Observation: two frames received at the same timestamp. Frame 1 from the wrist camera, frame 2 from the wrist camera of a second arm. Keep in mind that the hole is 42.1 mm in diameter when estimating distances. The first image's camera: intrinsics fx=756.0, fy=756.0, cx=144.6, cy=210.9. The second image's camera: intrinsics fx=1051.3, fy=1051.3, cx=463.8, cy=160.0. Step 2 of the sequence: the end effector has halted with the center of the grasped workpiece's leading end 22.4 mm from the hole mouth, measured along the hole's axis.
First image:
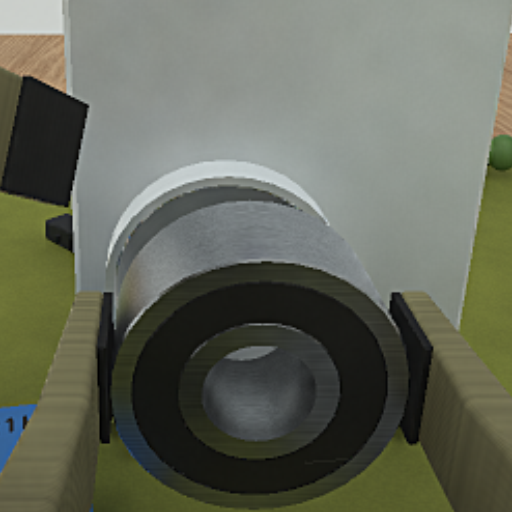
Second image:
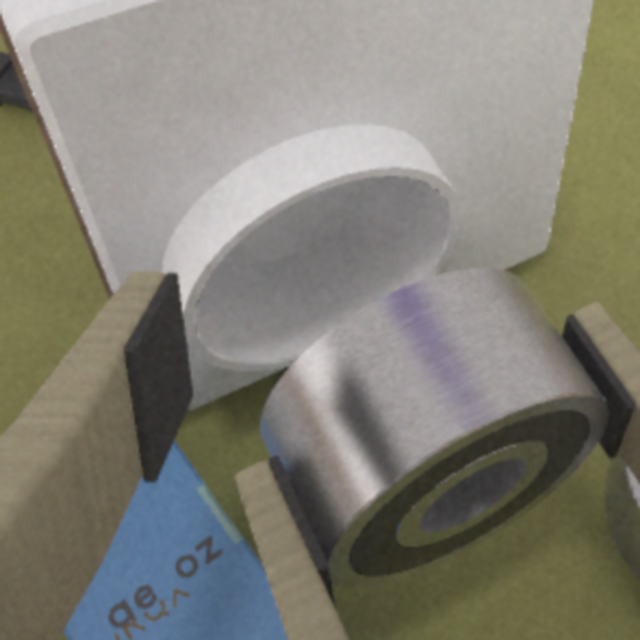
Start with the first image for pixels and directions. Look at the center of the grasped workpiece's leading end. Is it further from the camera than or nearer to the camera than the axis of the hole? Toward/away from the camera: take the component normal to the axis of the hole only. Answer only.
nearer

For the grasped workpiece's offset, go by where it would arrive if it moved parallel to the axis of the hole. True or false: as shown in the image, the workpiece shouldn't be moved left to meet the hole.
False
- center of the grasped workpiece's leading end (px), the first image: (243, 319)
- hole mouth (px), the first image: (224, 289)
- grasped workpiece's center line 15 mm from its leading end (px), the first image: (254, 372)
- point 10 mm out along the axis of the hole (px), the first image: (229, 315)
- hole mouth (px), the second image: (329, 275)
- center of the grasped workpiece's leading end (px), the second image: (401, 368)
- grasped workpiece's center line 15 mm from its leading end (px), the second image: (454, 460)
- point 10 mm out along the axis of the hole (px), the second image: (358, 326)
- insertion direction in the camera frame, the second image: [-0.49, -0.69, 0.54]
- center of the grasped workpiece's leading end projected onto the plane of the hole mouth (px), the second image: (333, 248)
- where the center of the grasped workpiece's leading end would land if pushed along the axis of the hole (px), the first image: (231, 258)

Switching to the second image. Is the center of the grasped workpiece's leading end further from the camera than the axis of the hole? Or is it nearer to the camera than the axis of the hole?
nearer
